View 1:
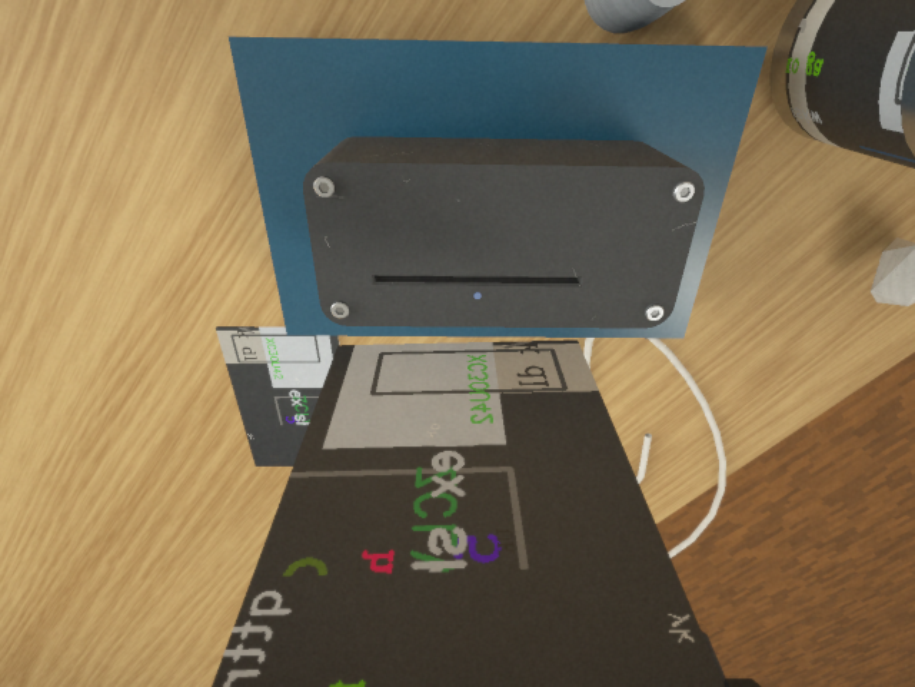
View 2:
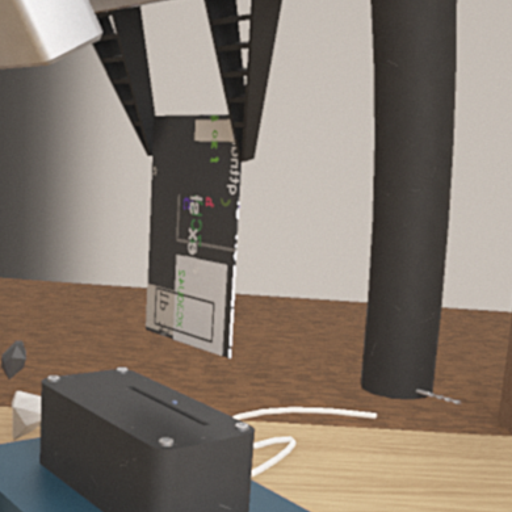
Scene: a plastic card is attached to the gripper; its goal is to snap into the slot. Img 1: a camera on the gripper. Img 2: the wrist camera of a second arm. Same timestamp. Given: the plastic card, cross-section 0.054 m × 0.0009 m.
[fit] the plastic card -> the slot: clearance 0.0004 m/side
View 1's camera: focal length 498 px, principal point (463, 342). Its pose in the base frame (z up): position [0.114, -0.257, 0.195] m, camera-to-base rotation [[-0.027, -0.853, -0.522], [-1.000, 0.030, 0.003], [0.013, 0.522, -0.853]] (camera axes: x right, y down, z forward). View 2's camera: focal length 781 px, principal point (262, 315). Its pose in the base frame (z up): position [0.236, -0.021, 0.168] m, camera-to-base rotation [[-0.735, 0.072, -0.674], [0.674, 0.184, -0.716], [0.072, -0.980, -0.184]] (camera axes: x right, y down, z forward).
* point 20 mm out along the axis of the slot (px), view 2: (168, 355)
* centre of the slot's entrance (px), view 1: (478, 280)
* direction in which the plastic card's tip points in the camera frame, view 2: [-0.06, 0.98, 0.18]
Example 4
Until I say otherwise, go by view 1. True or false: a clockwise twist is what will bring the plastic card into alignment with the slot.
True
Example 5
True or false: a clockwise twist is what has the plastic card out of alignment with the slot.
False
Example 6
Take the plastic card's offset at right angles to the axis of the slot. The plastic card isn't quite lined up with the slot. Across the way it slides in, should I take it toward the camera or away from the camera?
toward
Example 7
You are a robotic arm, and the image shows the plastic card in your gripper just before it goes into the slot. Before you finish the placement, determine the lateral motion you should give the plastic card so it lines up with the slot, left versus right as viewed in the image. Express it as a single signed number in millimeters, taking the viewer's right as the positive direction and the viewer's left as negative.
+5.6 mm
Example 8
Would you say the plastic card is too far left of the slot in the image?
Yes
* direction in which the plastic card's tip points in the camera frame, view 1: [-0.02, -0.52, 0.85]
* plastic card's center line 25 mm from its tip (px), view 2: (188, 279)
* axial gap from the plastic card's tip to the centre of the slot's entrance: 25.5 mm
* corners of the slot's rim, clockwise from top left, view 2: (128, 387), (132, 386), (207, 423), (203, 424)
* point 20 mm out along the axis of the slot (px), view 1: (481, 316)
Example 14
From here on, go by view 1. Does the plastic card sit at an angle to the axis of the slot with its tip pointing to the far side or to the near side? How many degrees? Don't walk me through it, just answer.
0 degrees
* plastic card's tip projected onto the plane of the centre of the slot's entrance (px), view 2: (181, 406)
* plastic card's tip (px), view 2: (185, 343)
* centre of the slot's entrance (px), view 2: (165, 404)
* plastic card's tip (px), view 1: (458, 343)
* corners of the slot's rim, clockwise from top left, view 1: (376, 276), (579, 278), (578, 284), (377, 282)
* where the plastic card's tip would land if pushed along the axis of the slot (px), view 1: (457, 294)
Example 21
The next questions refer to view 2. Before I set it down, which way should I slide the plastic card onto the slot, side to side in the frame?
Left
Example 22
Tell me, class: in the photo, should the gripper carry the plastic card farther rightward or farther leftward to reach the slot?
It should carry it farther leftward.
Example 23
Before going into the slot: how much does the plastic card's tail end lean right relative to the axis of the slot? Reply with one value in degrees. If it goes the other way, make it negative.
-1
